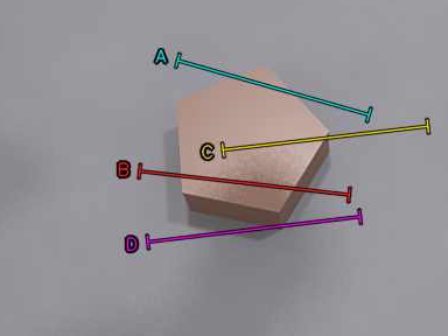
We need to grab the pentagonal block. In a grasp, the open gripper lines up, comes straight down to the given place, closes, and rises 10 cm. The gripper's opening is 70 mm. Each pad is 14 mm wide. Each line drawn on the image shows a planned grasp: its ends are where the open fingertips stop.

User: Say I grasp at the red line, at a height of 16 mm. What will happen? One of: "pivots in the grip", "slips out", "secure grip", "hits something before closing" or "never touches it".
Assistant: secure grip
